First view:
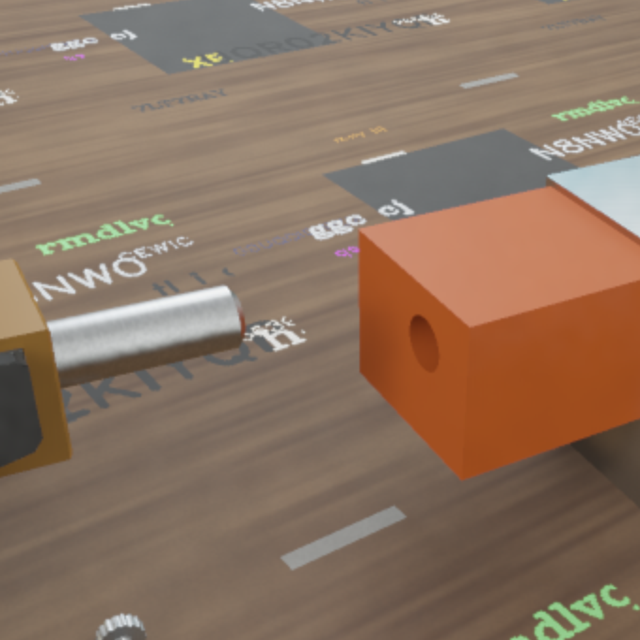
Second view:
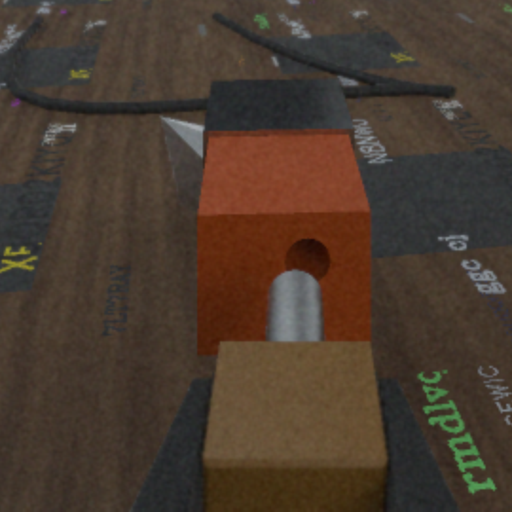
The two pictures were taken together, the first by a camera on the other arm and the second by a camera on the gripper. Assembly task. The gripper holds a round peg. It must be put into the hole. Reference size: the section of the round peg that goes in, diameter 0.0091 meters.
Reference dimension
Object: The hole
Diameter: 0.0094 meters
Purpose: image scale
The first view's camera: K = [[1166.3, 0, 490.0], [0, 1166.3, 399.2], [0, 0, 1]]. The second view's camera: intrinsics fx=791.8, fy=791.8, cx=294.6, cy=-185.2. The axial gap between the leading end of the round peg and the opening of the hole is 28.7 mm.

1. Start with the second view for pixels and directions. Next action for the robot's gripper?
Tilt the round peg's tail end 2.8° right, pivoting on its tip. Move the round peg 0.29 cm right and 1.11 cm farther from the camera. Then push it straight in.
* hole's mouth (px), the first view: (424, 343)
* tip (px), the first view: (237, 315)
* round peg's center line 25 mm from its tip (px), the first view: (56, 354)
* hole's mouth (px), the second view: (307, 261)
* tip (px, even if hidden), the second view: (295, 294)
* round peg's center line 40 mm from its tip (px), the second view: (295, 501)
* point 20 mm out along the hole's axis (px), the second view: (315, 324)
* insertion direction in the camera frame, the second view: [-0.05, 0.00, 1.00]
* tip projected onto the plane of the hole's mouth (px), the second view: (288, 208)
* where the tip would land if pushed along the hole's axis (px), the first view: (412, 272)
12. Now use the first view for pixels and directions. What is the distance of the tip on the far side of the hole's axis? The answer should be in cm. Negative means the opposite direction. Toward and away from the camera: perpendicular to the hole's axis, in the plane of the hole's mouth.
-0.27
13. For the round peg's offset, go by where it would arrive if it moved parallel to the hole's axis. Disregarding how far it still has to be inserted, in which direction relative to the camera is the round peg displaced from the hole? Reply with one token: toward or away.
toward
